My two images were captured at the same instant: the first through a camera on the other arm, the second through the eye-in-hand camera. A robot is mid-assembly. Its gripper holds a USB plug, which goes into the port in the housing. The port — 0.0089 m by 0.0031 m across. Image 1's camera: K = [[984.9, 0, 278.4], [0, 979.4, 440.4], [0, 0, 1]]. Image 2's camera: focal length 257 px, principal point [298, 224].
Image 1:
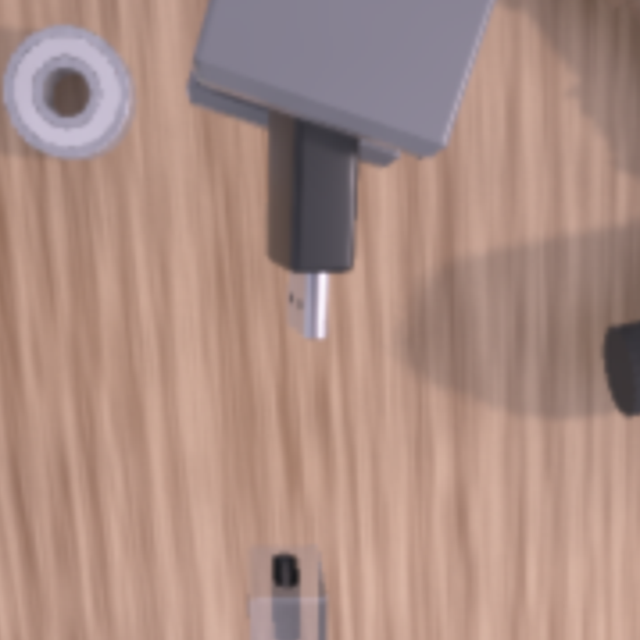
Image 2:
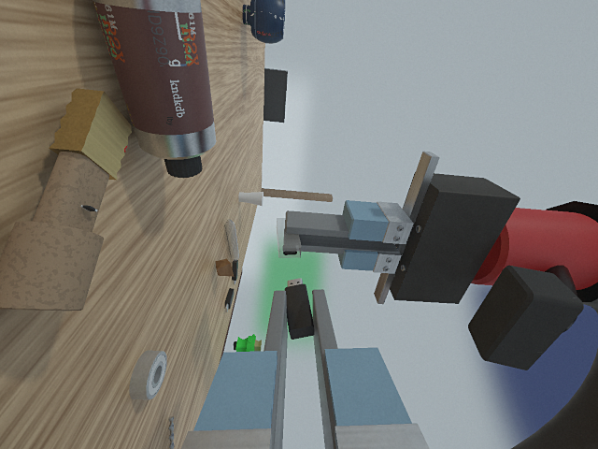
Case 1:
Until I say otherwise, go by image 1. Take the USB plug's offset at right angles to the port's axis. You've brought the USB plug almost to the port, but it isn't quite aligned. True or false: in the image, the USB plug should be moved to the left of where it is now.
True
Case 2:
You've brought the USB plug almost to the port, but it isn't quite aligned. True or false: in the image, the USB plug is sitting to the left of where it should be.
False
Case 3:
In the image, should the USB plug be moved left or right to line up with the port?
Left
